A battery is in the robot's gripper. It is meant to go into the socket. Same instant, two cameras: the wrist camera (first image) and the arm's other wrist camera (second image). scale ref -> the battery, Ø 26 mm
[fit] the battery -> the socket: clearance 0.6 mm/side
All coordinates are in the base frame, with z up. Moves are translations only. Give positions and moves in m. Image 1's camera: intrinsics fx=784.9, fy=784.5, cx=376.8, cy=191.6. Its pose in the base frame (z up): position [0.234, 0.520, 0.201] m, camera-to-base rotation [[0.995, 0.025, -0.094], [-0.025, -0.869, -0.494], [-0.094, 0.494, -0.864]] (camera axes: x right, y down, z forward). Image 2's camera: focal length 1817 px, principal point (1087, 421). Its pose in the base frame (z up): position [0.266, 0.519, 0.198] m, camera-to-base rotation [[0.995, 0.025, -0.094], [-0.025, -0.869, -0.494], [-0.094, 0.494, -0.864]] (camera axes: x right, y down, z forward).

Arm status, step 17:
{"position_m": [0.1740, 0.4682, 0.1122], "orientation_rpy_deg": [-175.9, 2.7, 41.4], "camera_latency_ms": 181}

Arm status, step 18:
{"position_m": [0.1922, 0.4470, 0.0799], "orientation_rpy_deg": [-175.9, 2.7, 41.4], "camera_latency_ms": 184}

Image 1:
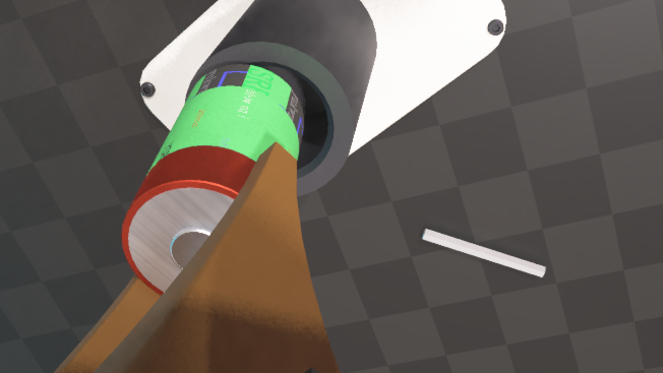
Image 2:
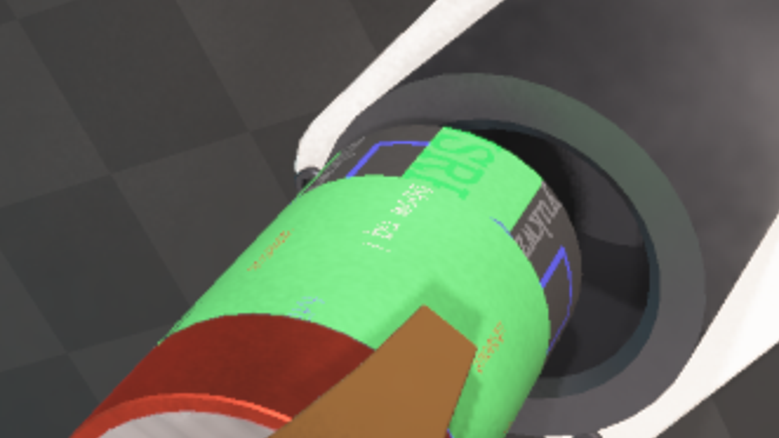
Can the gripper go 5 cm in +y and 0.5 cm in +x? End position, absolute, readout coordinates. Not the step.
[0.1972, 0.4970, 0.0799]

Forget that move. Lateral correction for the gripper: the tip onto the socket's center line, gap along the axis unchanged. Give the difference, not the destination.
[0.0036, -0.0038, 0.0000]

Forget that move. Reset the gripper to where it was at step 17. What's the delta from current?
[-0.0182, 0.0212, 0.0323]
